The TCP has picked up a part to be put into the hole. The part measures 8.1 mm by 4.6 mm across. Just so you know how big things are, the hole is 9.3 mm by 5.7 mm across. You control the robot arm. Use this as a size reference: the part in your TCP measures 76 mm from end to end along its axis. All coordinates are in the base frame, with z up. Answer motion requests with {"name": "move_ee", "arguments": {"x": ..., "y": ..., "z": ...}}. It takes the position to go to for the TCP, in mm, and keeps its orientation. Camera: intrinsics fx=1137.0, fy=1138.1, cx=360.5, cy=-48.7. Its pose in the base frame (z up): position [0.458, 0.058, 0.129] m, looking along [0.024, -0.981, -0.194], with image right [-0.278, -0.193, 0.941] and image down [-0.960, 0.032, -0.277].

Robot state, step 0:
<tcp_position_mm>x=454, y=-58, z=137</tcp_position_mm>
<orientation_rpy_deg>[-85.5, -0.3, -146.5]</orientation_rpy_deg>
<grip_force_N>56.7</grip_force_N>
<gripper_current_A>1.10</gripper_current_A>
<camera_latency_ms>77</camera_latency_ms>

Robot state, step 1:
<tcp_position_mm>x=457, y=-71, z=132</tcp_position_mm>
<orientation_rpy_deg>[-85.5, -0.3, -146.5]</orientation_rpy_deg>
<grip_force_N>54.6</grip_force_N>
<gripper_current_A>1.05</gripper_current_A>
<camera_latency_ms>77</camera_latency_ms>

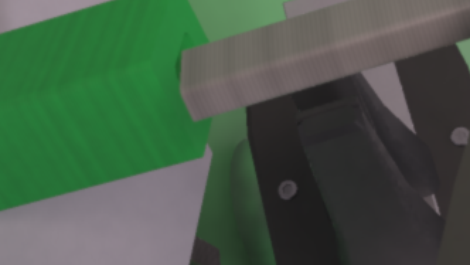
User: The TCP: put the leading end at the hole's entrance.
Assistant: {"name": "move_ee", "arguments": {"x": 458, "y": -91, "z": 125}}
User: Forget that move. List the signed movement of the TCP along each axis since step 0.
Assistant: x=3, y=-13, z=-5
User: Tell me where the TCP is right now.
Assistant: x=457, y=-71, z=132
